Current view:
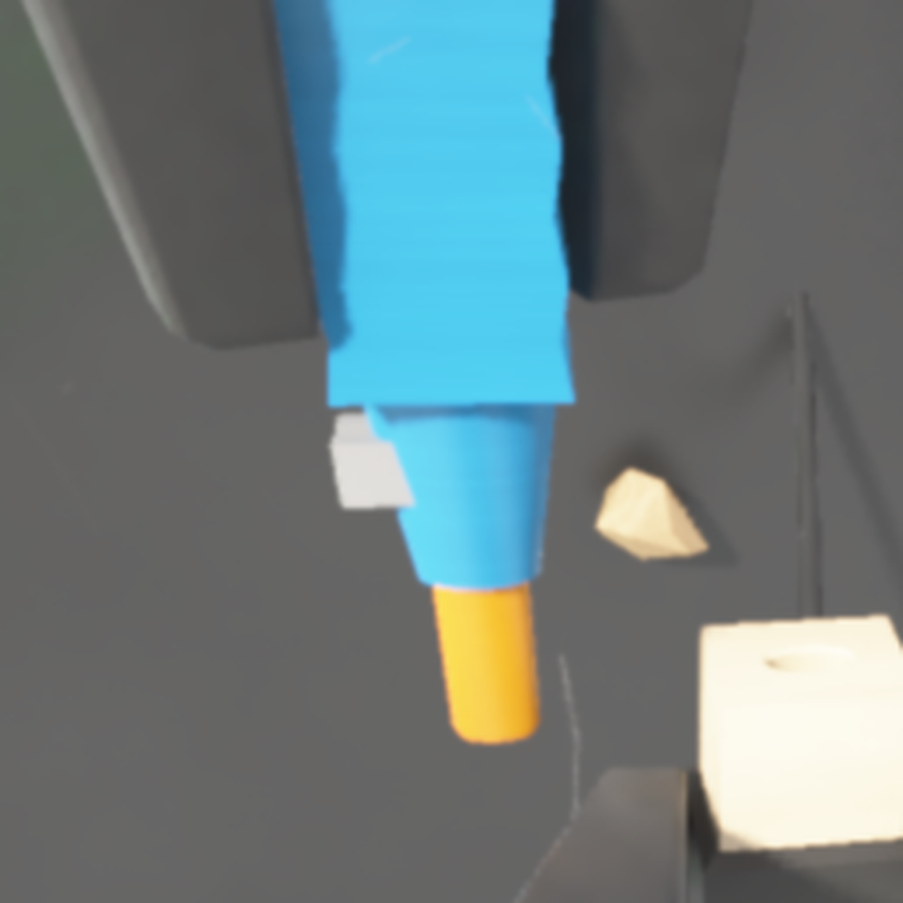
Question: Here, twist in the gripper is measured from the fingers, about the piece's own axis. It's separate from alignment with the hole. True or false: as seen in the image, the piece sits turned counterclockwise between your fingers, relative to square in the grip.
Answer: False
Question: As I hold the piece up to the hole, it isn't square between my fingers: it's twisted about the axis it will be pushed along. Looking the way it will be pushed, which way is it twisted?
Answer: Clockwise
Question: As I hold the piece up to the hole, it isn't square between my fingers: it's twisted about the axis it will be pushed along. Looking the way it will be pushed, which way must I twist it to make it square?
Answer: Counterclockwise
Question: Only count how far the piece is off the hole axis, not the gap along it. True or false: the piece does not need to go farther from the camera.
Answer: False
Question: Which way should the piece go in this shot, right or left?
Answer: It should go right.
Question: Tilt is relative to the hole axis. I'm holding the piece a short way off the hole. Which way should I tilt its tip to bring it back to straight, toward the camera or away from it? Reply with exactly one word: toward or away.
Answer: toward
